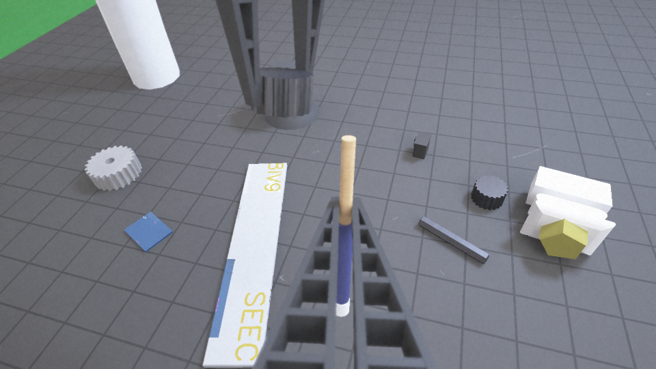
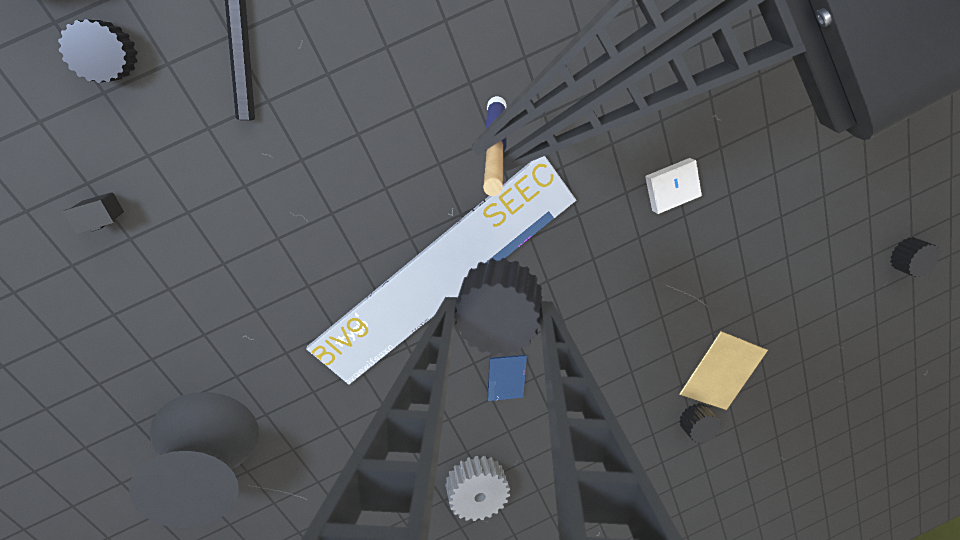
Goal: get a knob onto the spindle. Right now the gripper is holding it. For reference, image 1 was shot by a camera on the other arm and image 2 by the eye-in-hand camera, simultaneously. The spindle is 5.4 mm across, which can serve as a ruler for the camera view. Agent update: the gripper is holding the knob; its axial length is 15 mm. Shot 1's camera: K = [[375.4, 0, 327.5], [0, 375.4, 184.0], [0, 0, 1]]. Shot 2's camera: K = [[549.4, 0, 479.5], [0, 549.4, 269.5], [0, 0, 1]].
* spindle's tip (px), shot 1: [348, 138]
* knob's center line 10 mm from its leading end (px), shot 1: [281, 84]
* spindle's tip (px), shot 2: [493, 187]
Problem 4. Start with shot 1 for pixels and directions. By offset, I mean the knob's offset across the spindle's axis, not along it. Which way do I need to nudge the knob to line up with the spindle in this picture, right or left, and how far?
Right, 26.6 mm
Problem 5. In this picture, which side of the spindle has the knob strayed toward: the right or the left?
It has strayed toward the left.
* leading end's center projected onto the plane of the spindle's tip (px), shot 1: [282, 120]
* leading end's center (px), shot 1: [281, 109]
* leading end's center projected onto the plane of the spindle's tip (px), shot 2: [501, 284]
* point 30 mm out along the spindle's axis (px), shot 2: [491, 234]
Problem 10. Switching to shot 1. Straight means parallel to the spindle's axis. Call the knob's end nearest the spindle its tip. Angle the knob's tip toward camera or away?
away
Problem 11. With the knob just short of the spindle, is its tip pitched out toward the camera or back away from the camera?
Out toward the camera
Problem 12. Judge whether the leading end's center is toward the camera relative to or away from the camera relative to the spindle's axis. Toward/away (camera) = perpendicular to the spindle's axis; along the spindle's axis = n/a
away
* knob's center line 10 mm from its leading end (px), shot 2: [497, 311]
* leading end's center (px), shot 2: [501, 293]
